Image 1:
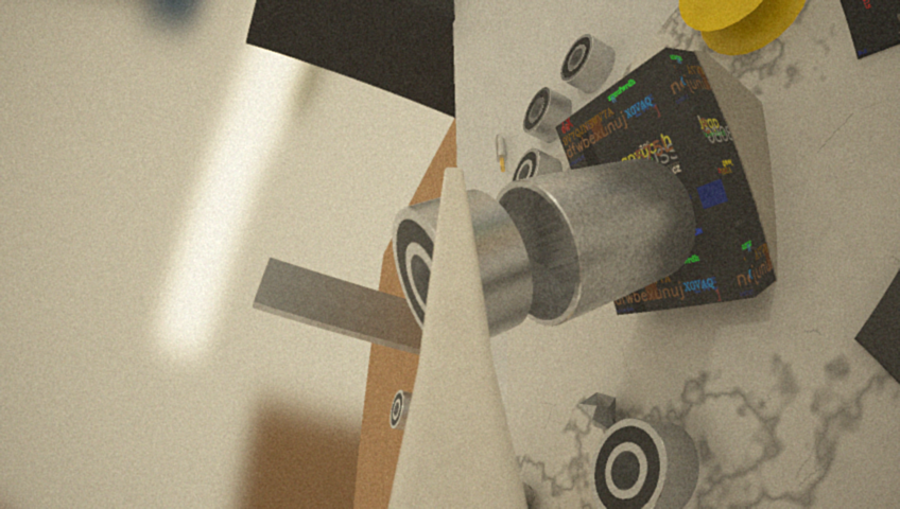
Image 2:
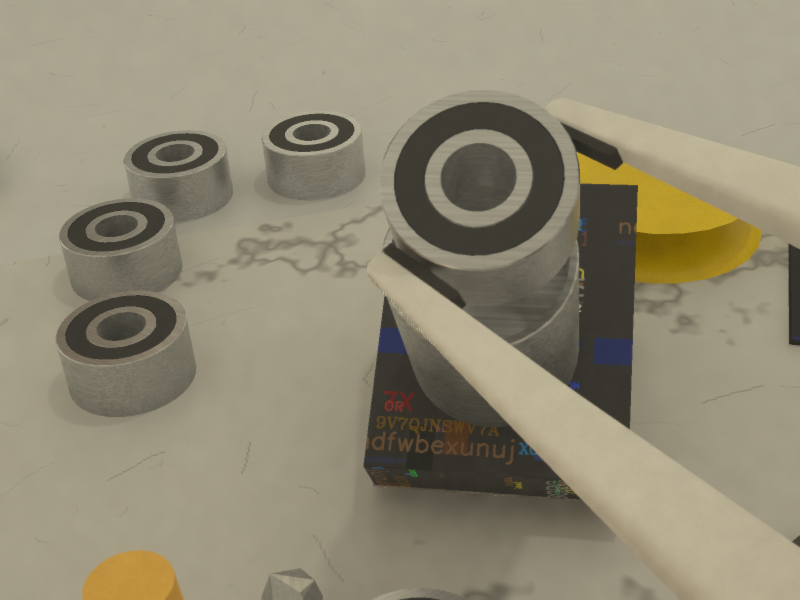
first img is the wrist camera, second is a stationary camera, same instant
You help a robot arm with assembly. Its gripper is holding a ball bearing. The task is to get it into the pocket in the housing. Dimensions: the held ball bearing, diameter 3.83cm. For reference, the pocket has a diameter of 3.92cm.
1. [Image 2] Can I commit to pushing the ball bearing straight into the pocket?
No. Tilt the ball bearing's rear end 3° away from the camera, pivoting on its leading end. Move the ball bearing 2.8 mm left and 1.3 mm towards the camera. Then push it straight in.
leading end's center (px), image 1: (486, 260)
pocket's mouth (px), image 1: (529, 255)
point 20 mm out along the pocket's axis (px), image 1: (468, 273)
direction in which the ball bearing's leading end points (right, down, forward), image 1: [0.86, -0.29, 0.41]
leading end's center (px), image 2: (485, 218)
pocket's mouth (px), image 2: (478, 257)
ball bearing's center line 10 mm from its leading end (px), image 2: (481, 196)
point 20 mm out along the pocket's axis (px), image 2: (470, 214)
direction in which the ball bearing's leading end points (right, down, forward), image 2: [0.14, 0.35, 0.93]
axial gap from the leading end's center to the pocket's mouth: 14.9 mm
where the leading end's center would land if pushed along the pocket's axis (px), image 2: (490, 250)
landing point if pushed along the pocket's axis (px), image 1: (531, 246)
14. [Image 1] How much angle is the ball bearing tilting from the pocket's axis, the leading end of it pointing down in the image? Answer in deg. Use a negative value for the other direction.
-3
